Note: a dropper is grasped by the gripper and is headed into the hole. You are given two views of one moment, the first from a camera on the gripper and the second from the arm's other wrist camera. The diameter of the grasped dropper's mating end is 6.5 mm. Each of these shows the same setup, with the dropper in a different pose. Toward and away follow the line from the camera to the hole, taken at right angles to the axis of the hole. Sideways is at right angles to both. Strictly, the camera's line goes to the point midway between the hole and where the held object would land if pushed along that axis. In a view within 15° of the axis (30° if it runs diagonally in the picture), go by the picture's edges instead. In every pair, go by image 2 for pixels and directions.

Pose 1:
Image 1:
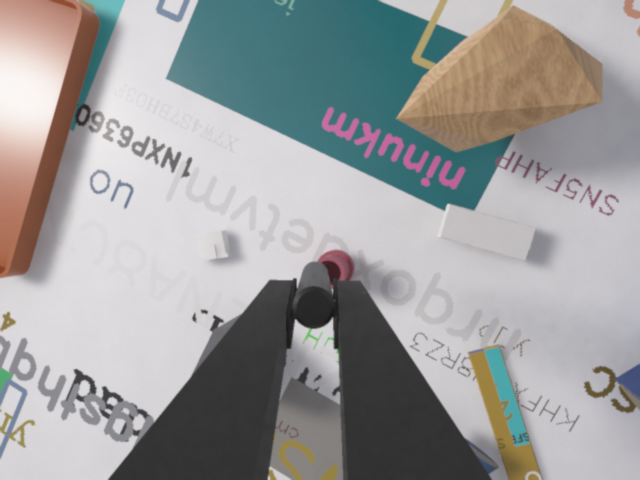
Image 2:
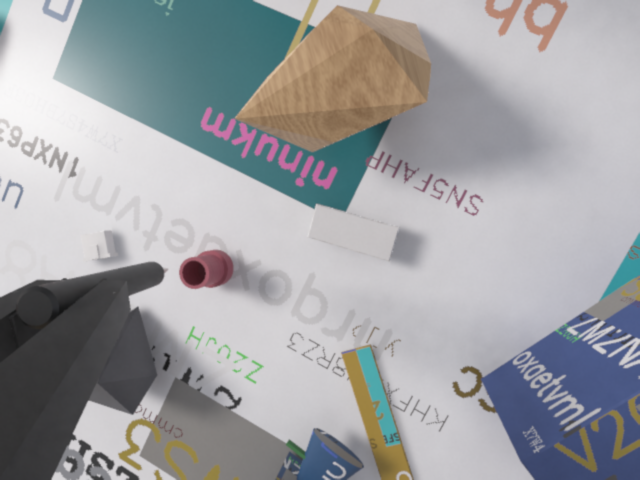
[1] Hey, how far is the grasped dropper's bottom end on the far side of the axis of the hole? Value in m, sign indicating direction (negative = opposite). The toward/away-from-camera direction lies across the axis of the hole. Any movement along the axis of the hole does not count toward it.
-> 0.0014
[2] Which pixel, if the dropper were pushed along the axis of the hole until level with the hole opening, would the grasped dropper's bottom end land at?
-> [189, 264]
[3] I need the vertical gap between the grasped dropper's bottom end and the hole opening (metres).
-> 0.0205 m

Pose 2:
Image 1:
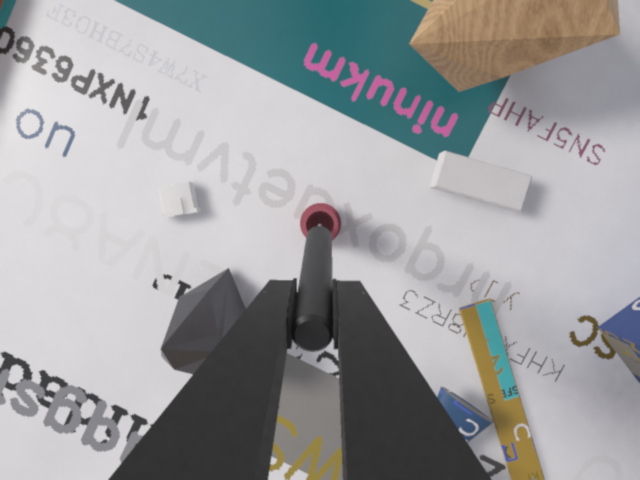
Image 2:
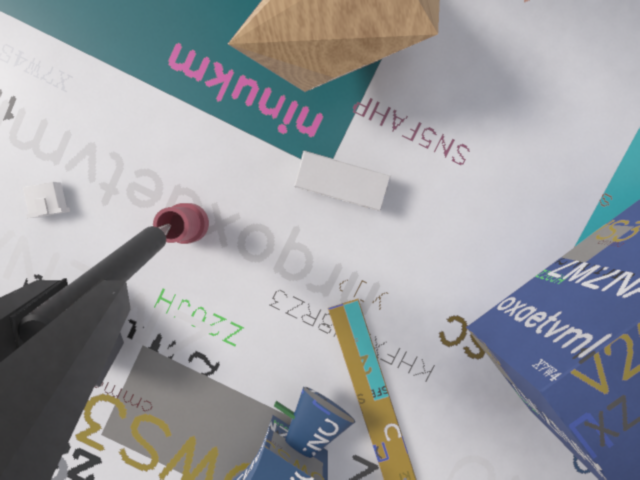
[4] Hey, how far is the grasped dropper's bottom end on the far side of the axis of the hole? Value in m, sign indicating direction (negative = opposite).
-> 0.0000
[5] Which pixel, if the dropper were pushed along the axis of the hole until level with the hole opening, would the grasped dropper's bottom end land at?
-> [170, 225]
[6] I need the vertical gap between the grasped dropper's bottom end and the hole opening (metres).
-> 0.0014 m

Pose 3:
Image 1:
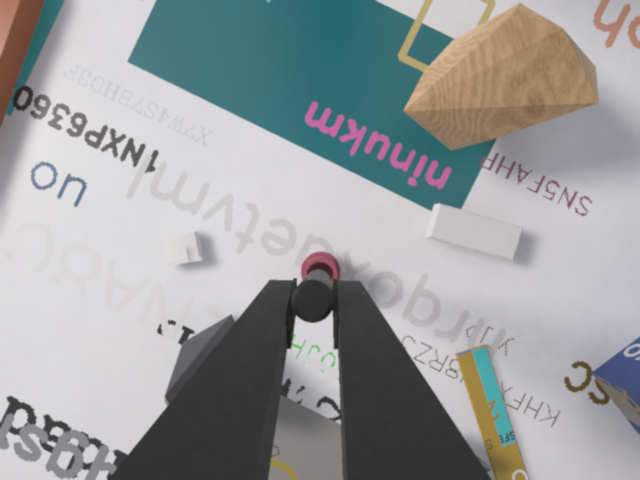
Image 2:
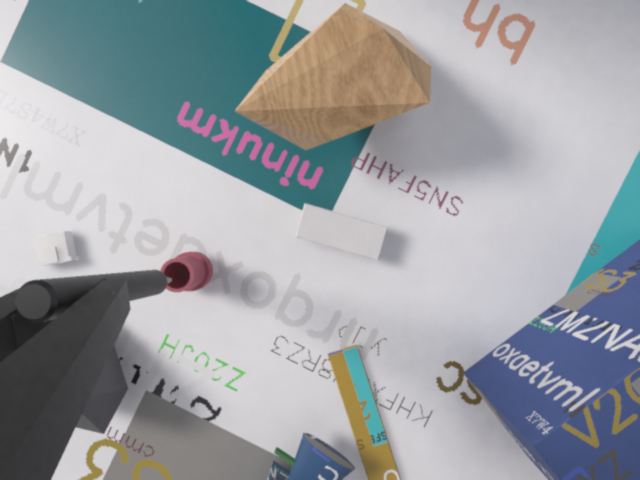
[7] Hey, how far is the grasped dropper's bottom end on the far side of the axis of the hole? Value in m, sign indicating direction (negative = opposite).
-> 0.0009
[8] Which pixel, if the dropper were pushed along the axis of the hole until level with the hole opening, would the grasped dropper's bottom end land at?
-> [175, 278]
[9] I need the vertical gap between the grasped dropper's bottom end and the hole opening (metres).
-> 0.0062 m

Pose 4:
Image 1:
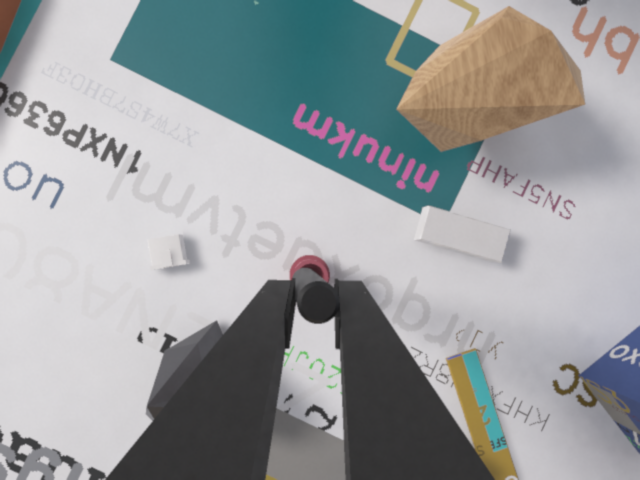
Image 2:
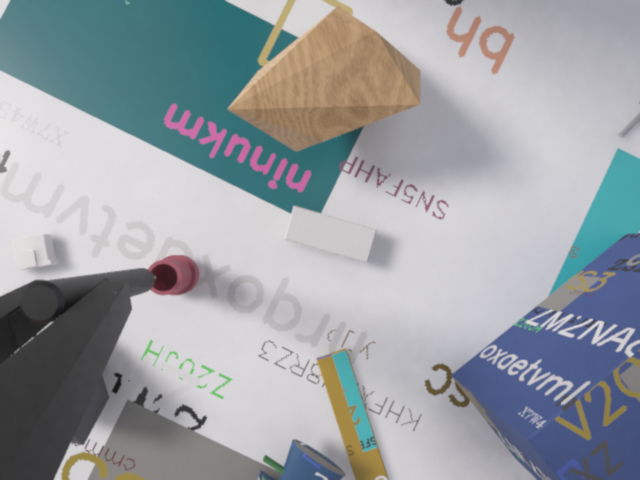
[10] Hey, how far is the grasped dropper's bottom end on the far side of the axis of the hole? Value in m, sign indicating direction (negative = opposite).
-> 0.0034
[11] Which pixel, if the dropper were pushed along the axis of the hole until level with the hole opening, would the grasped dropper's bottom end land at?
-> [155, 277]
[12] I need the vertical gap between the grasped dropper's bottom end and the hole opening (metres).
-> 0.0011 m

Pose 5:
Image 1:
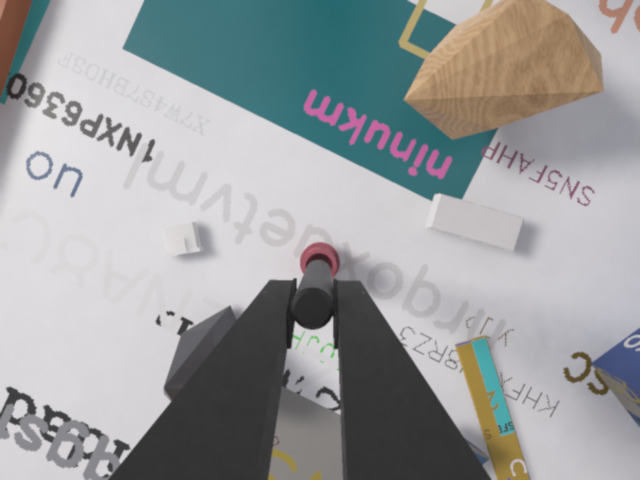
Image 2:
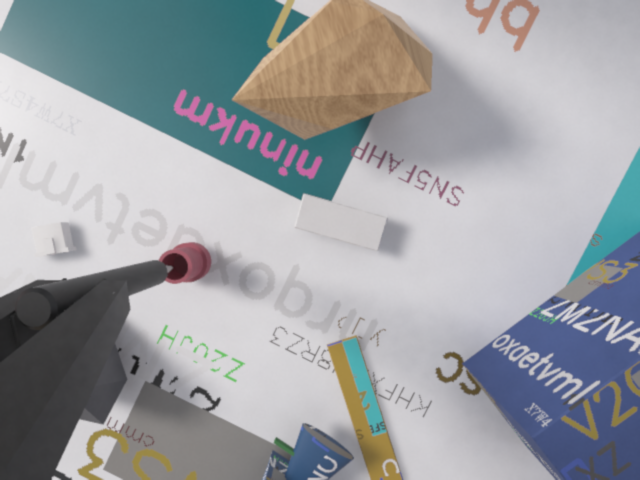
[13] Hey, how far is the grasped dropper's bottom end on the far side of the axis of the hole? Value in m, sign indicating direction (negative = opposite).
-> 0.0000
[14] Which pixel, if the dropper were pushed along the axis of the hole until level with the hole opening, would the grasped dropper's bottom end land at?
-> [174, 266]
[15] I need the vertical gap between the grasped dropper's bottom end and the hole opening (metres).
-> 0.0045 m

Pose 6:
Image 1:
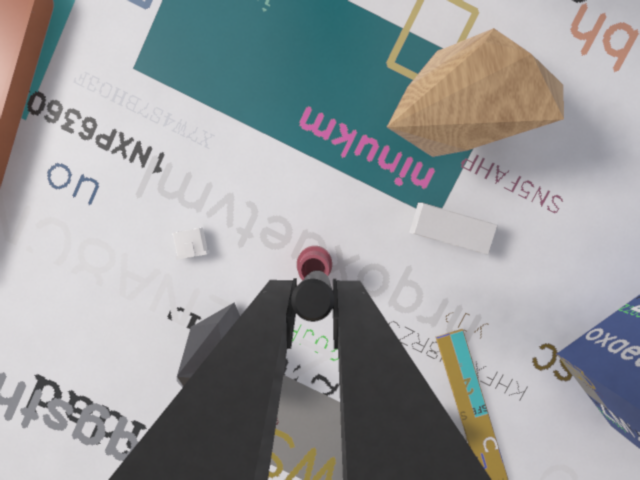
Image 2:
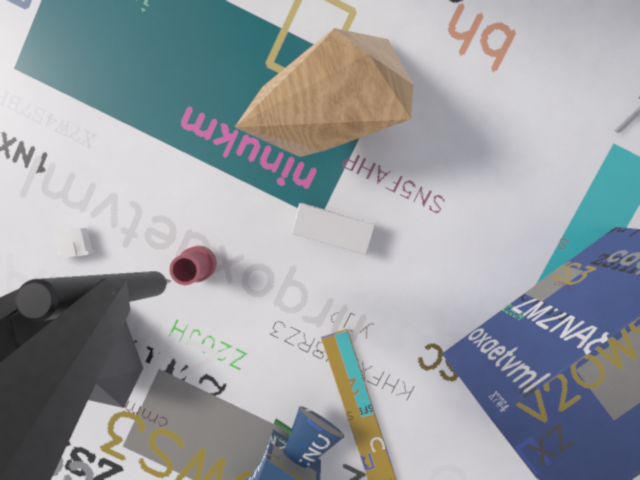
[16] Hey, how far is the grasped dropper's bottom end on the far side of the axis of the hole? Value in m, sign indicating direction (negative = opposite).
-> -0.0024
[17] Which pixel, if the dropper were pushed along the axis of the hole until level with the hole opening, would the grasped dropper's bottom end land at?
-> [190, 270]
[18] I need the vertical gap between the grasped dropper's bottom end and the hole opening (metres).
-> 0.0294 m
